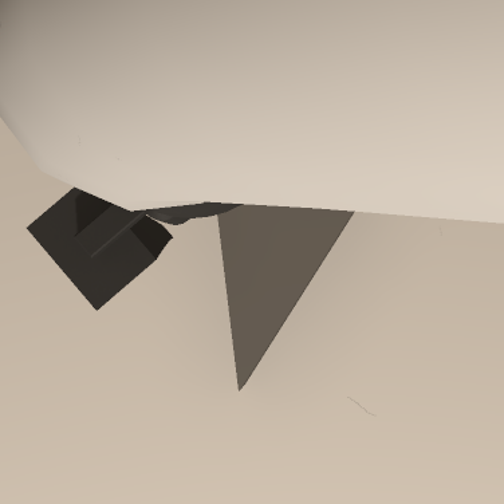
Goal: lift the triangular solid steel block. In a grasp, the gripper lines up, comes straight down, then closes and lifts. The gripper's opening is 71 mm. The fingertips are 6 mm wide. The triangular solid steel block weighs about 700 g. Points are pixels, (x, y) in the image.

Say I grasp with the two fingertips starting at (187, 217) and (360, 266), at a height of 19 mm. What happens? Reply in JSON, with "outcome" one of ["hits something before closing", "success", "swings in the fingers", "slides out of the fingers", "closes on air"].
{"outcome": "success"}
